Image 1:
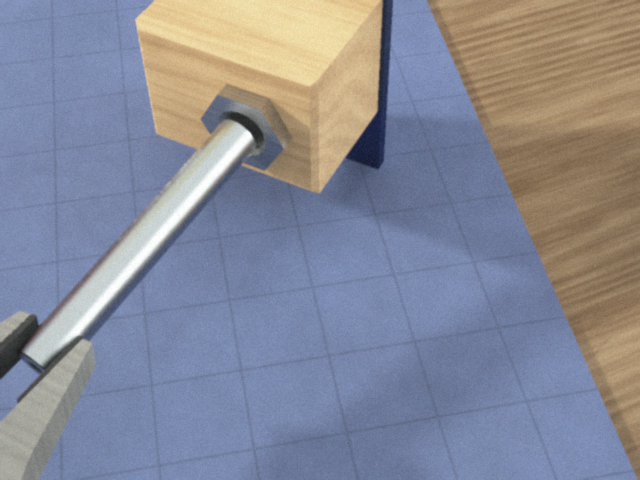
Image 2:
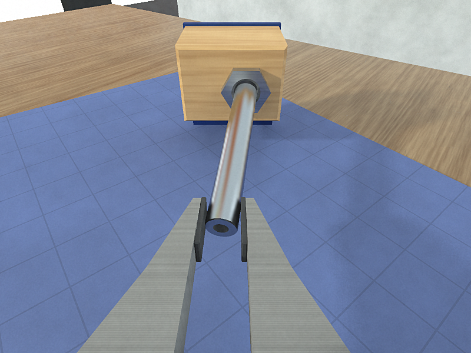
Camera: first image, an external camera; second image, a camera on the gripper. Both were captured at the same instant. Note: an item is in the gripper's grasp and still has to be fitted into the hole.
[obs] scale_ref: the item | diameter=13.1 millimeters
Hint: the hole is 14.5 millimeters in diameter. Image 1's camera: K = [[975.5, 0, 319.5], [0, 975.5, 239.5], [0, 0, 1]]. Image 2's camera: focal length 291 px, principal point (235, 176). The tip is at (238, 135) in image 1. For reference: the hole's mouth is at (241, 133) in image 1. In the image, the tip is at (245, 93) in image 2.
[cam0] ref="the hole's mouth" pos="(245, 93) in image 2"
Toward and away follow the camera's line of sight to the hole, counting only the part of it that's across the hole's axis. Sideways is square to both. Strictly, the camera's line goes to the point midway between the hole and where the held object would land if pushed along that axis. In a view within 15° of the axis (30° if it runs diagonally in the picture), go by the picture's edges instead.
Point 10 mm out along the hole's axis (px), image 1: (225, 153)
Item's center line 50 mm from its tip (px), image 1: (136, 251)
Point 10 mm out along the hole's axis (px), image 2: (246, 100)
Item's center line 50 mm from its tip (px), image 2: (235, 151)
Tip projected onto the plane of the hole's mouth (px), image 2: (245, 92)
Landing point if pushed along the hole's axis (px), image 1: (241, 132)
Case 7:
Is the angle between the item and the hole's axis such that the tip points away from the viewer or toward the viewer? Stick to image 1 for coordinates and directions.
Toward
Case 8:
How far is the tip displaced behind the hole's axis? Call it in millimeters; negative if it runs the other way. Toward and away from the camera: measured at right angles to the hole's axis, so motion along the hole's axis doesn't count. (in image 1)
-0.5
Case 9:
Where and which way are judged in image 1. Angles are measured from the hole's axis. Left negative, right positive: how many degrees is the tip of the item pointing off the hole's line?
2°
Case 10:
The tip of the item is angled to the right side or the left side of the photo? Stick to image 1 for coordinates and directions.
It is angled to the right side.
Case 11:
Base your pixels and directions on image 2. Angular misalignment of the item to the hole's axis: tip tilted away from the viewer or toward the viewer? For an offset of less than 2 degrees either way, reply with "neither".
Toward
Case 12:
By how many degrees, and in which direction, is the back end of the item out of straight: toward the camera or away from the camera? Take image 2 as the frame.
8°, away from the camera
